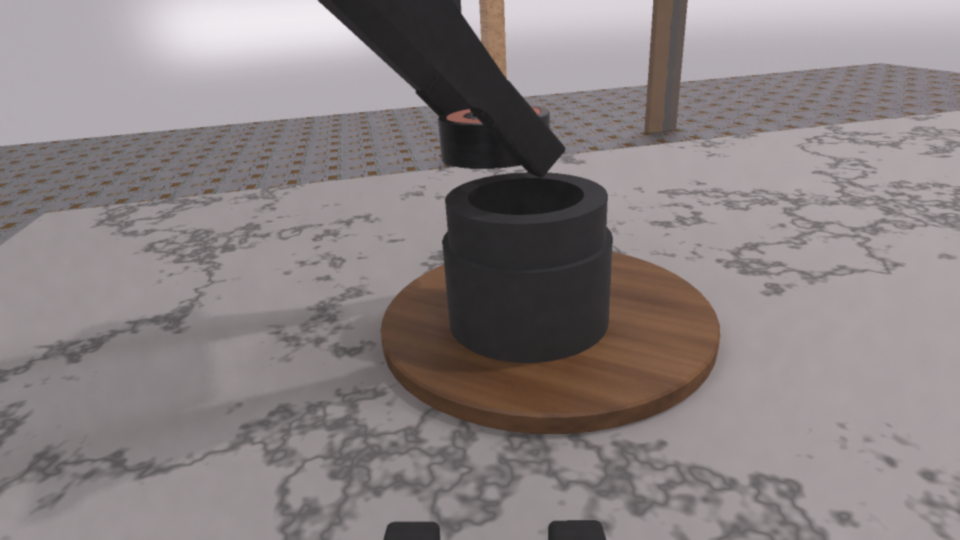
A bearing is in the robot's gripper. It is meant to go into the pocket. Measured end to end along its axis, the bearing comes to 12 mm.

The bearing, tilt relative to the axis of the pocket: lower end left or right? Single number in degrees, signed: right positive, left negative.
1

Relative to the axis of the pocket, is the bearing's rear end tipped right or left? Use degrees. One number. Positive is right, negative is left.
-1

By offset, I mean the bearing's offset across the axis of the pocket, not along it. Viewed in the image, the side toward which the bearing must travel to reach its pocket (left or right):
Right

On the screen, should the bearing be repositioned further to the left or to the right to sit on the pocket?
It should be repositioned further to the right.

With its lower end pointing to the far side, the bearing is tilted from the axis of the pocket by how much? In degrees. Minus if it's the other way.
-1

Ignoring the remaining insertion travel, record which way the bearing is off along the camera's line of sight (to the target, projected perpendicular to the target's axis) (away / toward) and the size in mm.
Away, 11 mm

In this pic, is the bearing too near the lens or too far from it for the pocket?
Too far
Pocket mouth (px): (525, 194)
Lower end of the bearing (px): (495, 154)
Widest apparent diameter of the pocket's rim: 116 px
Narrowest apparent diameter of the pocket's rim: 37 px
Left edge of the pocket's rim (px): (467, 197)
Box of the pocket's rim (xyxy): [467, 178, 584, 214]
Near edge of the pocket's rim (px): (527, 214)
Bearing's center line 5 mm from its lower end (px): (494, 138)
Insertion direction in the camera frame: [0.06, 0.89, 0.44]
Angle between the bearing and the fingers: 41 degrees
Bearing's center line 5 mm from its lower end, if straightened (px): (495, 138)
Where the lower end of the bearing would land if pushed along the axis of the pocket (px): (497, 184)
